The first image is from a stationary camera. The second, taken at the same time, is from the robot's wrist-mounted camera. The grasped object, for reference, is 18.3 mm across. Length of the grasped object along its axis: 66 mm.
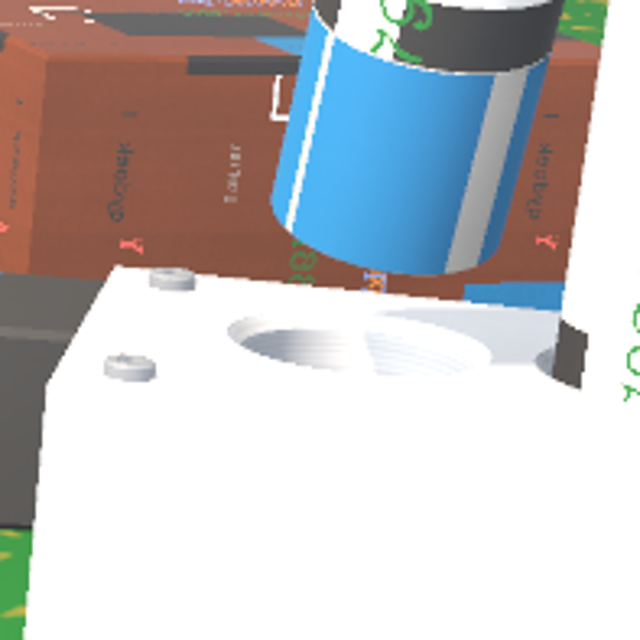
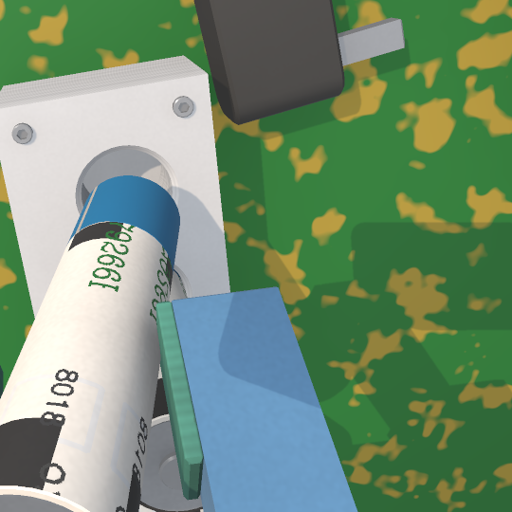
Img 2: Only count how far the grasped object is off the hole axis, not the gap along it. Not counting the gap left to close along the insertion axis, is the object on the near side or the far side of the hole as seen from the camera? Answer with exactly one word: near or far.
far
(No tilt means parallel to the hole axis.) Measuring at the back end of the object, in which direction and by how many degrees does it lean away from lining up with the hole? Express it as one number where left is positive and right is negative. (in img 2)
+15°
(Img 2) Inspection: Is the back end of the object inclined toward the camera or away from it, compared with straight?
The back end is inclined 5° away from the camera.
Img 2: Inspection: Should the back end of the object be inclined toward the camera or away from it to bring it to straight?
The back end should be inclined 5° toward the camera.
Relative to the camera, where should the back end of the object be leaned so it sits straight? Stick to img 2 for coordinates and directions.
Toward the camera
